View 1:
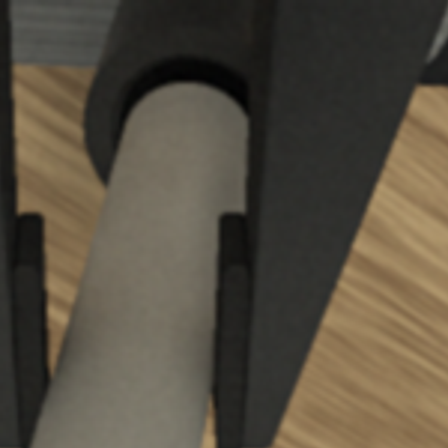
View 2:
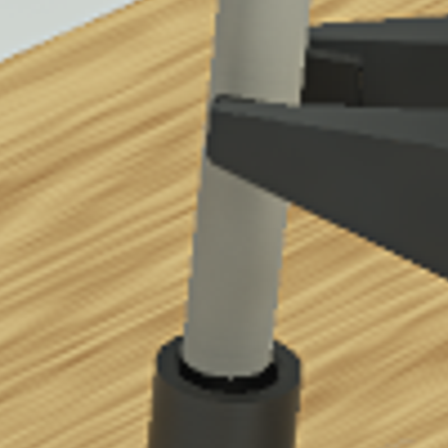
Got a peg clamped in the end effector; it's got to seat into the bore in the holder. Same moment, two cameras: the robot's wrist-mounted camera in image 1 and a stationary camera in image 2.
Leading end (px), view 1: (188, 146)
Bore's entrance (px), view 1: (191, 133)
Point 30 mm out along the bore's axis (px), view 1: (147, 311)
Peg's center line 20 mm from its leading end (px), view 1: (161, 261)
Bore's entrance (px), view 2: (229, 365)
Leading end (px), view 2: (226, 354)
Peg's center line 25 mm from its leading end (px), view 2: (244, 190)
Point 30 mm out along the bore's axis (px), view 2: (249, 167)
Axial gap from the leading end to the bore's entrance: 1.6 mm
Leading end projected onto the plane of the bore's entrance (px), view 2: (225, 364)
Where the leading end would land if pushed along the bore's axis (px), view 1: (190, 138)
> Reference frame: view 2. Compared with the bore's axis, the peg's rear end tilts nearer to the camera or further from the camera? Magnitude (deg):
0.2° nearer
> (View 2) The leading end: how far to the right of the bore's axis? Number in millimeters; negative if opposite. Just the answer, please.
-0.5
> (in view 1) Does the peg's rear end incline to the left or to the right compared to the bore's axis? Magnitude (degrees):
0.1° right
